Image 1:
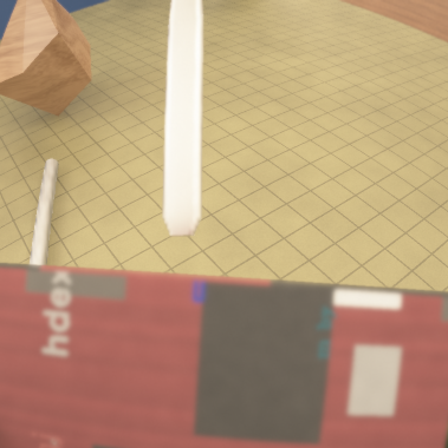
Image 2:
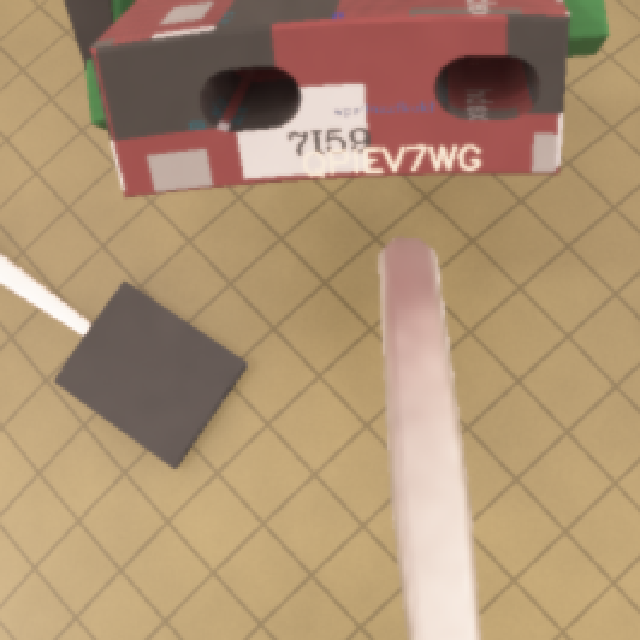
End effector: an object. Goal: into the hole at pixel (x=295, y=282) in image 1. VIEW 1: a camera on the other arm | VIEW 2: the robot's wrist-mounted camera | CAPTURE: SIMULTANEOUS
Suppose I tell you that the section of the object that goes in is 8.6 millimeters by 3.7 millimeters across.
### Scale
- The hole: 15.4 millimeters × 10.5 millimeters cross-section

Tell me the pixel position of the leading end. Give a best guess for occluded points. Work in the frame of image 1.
(181, 235)

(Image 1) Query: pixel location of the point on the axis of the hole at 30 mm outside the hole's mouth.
(302, 104)

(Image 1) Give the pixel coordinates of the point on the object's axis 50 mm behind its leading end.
(185, 32)

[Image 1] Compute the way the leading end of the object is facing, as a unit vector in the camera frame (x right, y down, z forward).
[0.00, 1.00, -0.01]

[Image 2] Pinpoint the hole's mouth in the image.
(249, 99)

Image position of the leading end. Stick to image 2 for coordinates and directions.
(406, 243)

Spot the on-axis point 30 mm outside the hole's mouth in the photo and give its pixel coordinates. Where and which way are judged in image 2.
(208, 192)

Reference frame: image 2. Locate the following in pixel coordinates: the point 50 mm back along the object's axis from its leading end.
(429, 484)

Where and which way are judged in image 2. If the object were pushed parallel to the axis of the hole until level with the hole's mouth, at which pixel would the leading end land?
(408, 215)

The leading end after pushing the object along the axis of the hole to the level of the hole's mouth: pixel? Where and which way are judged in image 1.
(179, 277)

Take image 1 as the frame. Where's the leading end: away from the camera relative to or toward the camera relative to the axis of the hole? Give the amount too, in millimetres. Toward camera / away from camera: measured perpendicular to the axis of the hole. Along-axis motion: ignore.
Away, 23.2 mm

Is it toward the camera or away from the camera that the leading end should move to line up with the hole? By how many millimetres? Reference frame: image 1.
Toward, 23.2 mm

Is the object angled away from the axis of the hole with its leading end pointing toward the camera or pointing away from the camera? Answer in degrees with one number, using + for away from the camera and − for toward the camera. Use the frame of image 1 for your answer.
0

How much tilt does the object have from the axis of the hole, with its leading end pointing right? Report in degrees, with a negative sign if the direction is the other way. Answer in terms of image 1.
+4

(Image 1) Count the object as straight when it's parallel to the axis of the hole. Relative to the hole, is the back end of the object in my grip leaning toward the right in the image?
No

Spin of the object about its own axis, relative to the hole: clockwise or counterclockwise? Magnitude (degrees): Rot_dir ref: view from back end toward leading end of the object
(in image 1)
Clockwise, 6°
